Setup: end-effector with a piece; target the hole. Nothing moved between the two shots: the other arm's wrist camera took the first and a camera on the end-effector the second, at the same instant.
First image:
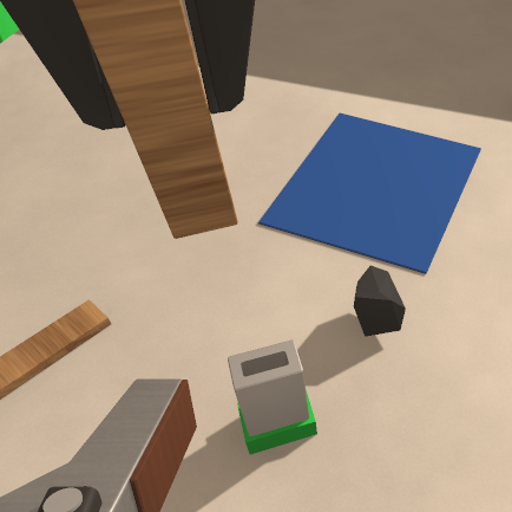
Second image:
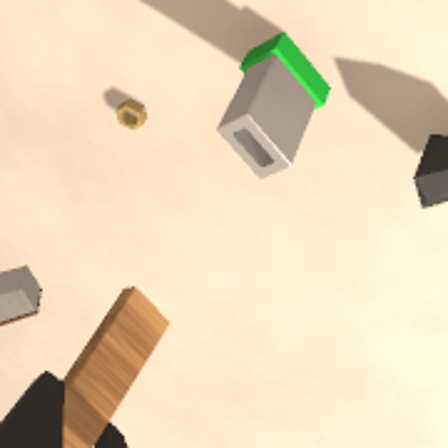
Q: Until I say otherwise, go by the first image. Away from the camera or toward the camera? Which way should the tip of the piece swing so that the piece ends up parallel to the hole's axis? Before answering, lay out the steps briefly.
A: If it were straight, the piece would be seen about 47° from end-on
It's seen about 39° from end-on
Its rear end leans 47 - 39 = 8° toward the camera, so its tip points away from the camera
So: Toward
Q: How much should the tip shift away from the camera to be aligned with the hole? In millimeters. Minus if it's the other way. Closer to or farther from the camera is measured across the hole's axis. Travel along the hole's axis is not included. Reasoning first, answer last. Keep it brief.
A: The first image: tip at (204, 222), hole at (264, 363)
The second image: tip at (147, 306), hole at (253, 148)
Let g be the gap along the axis, d the offset away from the first image's camera, and s the offset to the right in the first image
s ≈ -5.9 mm
In the first image it looks 32.9 mm out along the axis: 0.55 g + 0.83 d + 0.02 s = 32.9
In the second image it looks 46.1 mm out along the axis: 0.68 g - 0.63 d + 0.38 s = 46.1
Solving: g = 66.9 mm, d = -4.5 mm
So: +4.5
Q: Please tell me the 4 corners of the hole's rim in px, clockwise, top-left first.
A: (240, 362), (285, 350), (289, 364), (243, 377)
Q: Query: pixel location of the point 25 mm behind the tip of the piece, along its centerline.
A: (176, 139)
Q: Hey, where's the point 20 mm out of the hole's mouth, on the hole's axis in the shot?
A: (256, 325)
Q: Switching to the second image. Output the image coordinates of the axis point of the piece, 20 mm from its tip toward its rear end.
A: (106, 369)
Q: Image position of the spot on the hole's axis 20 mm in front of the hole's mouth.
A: (233, 192)
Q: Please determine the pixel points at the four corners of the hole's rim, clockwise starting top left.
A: (231, 134), (245, 127), (275, 162), (261, 168)
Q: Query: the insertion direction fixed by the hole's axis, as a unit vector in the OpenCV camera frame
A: [0.41, -0.76, 0.50]
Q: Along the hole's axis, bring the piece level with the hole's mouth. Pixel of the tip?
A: (230, 139)
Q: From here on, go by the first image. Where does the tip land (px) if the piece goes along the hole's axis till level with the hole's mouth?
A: (248, 380)
